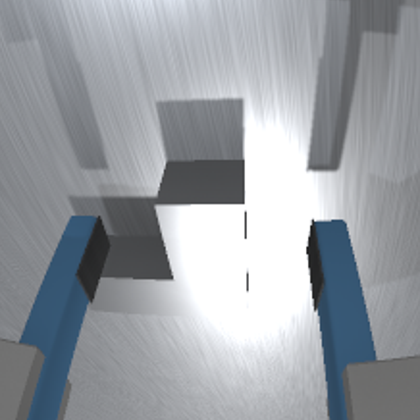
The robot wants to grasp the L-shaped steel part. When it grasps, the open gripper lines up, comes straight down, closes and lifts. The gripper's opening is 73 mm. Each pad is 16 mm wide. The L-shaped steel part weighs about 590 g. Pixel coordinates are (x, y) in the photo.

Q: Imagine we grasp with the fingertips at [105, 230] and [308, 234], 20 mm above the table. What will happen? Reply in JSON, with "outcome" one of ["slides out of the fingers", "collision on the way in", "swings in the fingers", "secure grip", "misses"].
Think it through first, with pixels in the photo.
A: Way in: clear.
The fingers overlap it by 4 mm from their tips.
Width at the pads: 28 mm
Once gripped, the pads press on it head-on.
Weight: about 590 g
Center of mass: [177, 260], 28 mm horizontally from the middle of where it's gripped
The pads can hold that.
Answer: {"outcome": "secure grip"}
